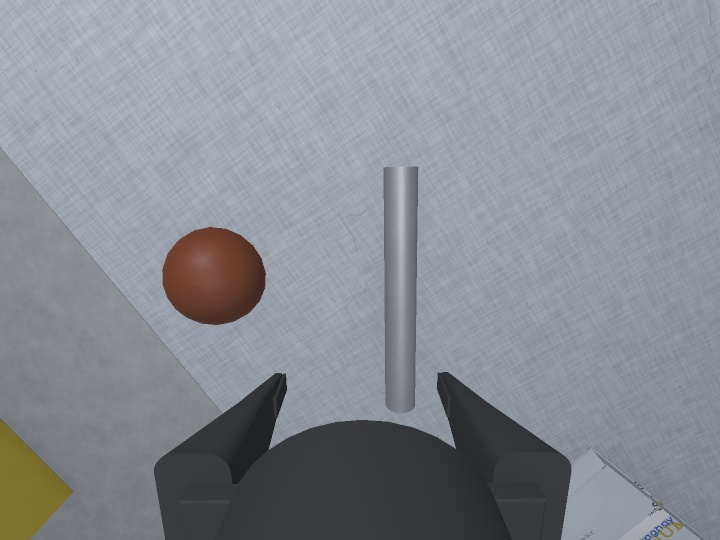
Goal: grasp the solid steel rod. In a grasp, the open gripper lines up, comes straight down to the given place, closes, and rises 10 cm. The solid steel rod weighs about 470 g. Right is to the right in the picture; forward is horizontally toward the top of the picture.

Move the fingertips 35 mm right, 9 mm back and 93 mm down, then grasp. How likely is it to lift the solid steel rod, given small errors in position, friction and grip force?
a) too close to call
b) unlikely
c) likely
a

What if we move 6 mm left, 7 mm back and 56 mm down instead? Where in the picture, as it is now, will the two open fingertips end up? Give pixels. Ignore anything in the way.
[296, 340] and [407, 339]

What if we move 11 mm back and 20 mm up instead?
[278, 434] and [445, 433]

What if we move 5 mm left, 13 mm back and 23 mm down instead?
[287, 379] and [417, 378]

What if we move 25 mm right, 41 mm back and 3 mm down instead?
[346, 456] and [485, 455]

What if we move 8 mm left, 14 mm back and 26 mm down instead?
[281, 378] and [409, 377]

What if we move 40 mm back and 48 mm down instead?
[305, 399] and [417, 399]

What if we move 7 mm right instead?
[303, 381] and [453, 380]

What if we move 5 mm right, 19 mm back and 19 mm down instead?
[305, 394] and [436, 394]
